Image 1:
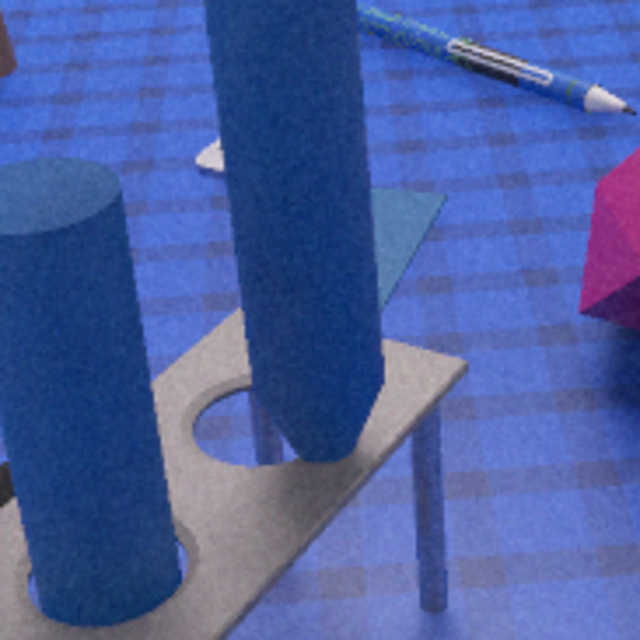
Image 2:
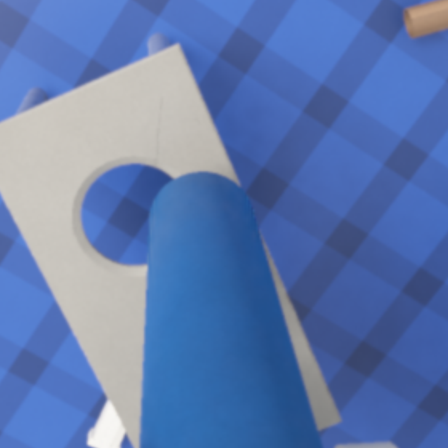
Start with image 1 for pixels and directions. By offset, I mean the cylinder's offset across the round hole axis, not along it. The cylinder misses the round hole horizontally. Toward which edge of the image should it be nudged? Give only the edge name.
left

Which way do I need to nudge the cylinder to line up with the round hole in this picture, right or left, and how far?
Left, 9 mm

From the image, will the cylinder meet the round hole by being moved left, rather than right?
Yes

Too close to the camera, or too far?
Too close.

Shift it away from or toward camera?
Away

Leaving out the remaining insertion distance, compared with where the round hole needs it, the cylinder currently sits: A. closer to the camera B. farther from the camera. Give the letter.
A
